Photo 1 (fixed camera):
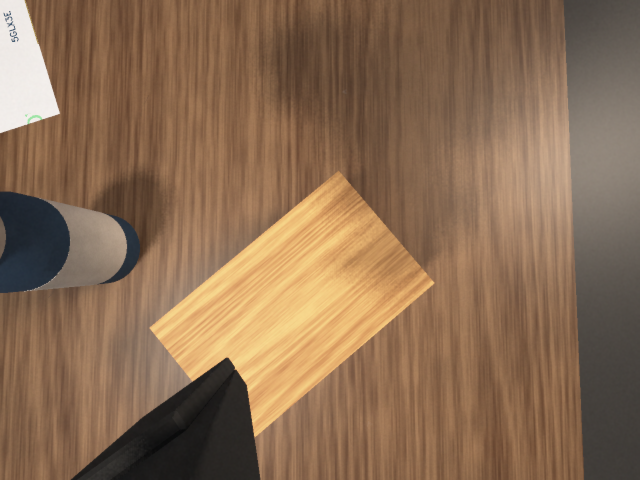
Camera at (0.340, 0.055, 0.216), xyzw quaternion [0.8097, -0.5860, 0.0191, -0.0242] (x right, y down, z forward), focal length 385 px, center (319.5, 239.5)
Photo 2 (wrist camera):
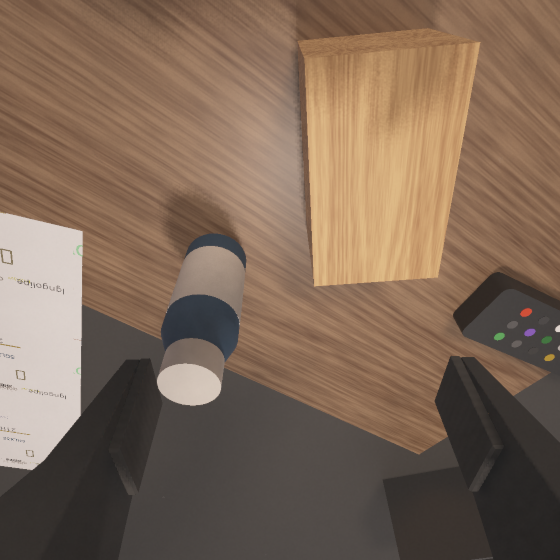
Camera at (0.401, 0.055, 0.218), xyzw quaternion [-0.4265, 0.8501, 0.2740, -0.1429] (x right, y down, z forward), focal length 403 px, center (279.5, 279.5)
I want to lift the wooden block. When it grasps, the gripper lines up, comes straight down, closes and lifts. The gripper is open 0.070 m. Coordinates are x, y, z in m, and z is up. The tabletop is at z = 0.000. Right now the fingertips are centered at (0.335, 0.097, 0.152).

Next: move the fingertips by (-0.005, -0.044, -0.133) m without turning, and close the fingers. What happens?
It's held firmly, and lifts cleanly.

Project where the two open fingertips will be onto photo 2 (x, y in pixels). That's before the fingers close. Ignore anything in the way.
(295, 131) and (440, 130)

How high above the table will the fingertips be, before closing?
0.019 m
